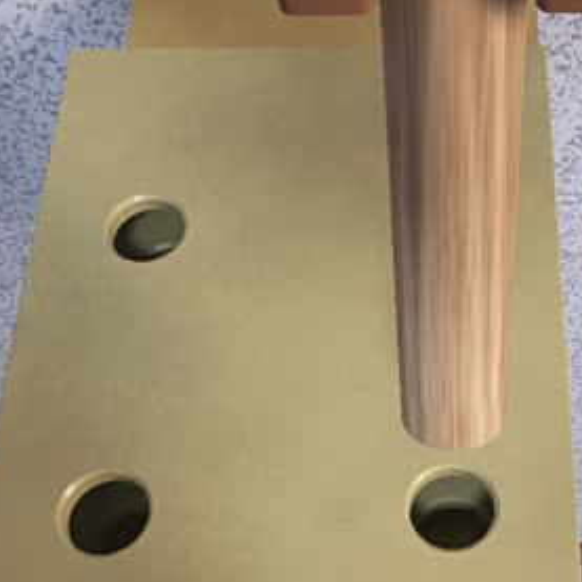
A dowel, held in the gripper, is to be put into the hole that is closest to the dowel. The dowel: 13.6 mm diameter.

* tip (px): (453,414)
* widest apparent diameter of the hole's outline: 87 px
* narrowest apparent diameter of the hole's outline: 80 px
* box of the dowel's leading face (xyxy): [401, 381, 505, 450]
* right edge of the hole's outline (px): (495,505)
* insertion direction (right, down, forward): [0.00, 0.40, 0.92]
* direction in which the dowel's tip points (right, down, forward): [-0.01, 0.71, 0.70]
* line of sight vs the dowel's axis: 48.3°
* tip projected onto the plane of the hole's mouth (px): (456,507)
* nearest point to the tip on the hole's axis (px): (448,414)
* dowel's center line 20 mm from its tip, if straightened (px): (451,333)
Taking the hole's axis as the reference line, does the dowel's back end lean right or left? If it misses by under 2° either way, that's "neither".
neither
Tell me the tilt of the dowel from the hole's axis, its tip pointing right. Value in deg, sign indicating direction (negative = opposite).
-1.4
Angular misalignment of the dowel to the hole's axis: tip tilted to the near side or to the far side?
near side
